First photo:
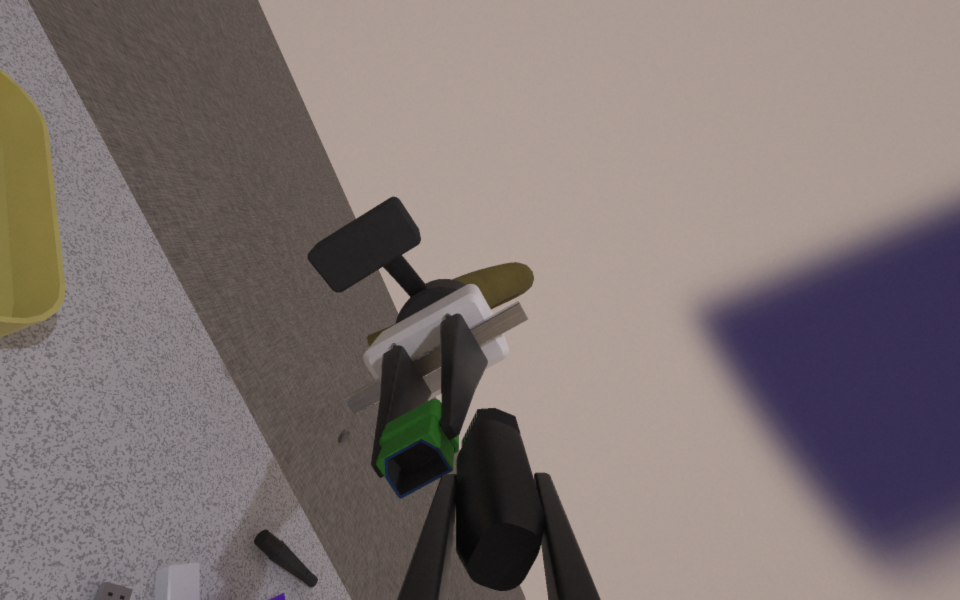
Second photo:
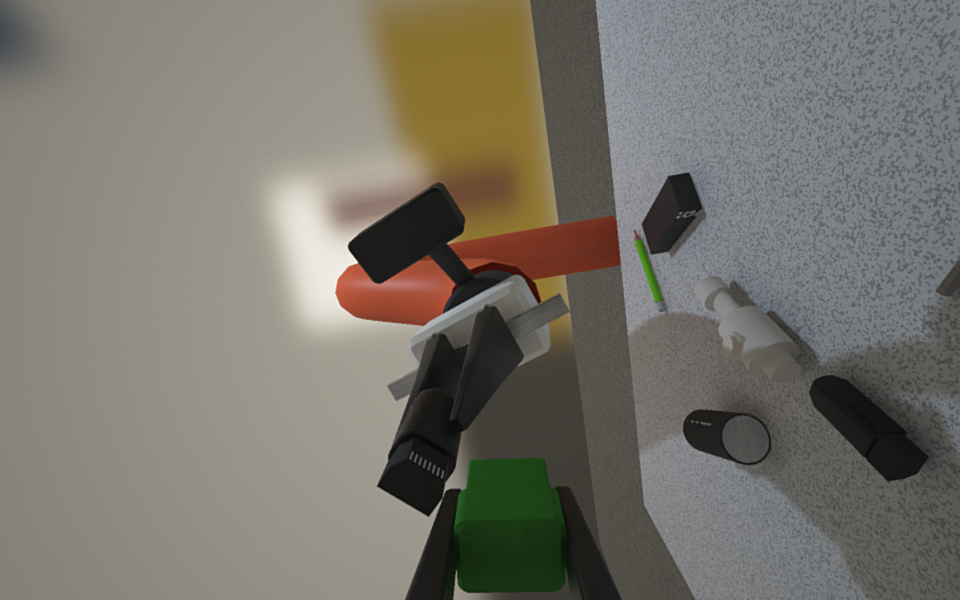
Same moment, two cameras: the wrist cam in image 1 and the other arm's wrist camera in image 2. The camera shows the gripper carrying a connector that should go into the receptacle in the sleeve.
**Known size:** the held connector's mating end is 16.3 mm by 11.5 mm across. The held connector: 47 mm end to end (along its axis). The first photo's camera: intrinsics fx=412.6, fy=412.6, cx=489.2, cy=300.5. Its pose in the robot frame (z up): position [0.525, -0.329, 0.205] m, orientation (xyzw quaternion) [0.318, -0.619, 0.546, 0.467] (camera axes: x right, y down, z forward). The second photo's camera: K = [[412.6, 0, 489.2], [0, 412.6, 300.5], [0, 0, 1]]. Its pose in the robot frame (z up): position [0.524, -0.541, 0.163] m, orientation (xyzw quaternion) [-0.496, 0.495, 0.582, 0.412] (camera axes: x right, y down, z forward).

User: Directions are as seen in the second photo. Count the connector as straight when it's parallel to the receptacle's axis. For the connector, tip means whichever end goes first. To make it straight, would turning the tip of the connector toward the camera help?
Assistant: No

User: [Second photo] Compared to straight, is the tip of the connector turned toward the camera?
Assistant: Yes

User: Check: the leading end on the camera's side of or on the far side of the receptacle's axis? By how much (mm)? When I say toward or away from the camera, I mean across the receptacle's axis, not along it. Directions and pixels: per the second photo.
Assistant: Far side, 5.0 mm

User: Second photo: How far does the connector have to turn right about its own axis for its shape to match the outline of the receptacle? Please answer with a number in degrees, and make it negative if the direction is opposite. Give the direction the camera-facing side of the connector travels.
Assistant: -35.9
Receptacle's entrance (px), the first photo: (414, 466)
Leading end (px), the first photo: (486, 431)
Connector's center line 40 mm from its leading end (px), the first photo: (499, 528)
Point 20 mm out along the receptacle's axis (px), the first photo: (405, 510)
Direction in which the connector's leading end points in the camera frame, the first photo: [-0.08, -0.19, 0.98]
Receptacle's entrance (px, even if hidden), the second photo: (507, 483)
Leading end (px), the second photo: (414, 486)
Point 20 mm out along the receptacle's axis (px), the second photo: (506, 440)
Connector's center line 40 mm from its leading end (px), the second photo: (436, 415)
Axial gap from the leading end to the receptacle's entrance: 0.6 mm
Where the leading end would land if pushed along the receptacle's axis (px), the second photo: (413, 488)
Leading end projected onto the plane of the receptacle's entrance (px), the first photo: (486, 430)
